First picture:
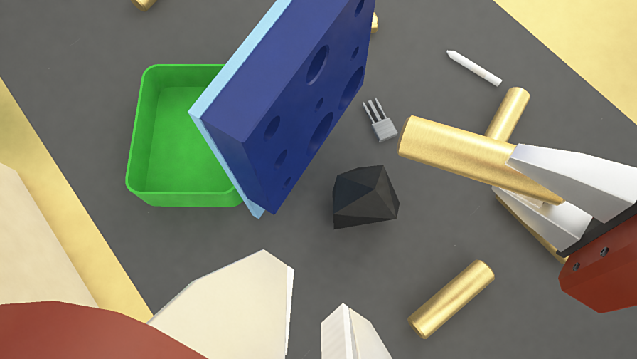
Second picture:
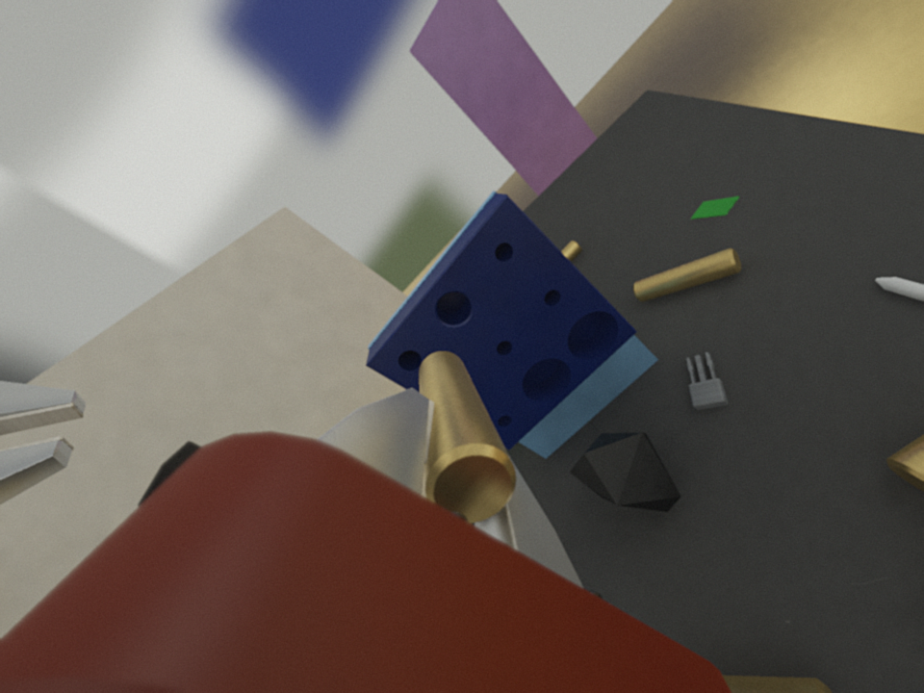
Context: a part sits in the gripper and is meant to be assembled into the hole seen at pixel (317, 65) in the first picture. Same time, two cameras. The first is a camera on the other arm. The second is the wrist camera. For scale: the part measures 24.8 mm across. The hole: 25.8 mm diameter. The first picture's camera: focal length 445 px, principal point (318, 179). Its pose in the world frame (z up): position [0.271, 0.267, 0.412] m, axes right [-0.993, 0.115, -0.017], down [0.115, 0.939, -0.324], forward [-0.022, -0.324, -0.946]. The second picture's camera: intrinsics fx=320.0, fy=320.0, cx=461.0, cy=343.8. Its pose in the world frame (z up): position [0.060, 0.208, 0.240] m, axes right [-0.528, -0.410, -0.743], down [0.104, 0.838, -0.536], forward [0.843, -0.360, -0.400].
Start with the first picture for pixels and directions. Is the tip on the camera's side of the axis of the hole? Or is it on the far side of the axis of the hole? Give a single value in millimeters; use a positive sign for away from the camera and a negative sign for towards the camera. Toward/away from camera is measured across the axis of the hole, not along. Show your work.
The first picture: tip at (402, 134), hole at (317, 65)
The second picture: tip at (442, 372), hole at (454, 309)
Let g be the gap along the axis, d the offset away from the first picture's camera, and s the offset downward in the first picture
s ≈ 12.5 mm
In the first picture it looks 62.9 mm out along the axis: 0.95 g + 0.31 d - 0.01 s = 62.9
In the second picture it looks -18.5 mm across the axis (right is positive): 0.84 d - 0.55 s = -18.5
Solving: g = 70.9 mm, d = -13.8 mm
Final answer: -13.8

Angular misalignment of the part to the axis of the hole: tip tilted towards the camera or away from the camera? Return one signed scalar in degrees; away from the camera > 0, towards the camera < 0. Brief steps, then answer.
If it were straight, the part would be seen about 86° from end-on
It's seen about 82° from end-on
Its back end leans 86 - 82 = 4° towards the camera, so its tip points away from the camera
Final answer: 4

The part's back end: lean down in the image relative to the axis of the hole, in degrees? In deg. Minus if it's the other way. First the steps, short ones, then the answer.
Tip at (402, 134)
50 mm back along its center line: (487, 160)
If it were straight, that would be at (479, 176)
The difference has a component of 18.1 px up in the image
At about 1.8 px/mm, that's 18.1 / 1.8 = 10.1 mm
Its back end leans asin(10.1 / 50) = 12° that way, so its tip points down in the image
Final answer: -12

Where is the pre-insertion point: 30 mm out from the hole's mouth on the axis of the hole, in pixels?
(357, 86)

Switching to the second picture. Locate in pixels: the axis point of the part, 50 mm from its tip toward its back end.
(453, 414)

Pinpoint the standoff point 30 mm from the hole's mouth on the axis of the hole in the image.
(460, 325)

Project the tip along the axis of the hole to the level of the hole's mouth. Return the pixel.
(432, 322)

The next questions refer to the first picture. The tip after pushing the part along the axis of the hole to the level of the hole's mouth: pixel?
(302, 80)
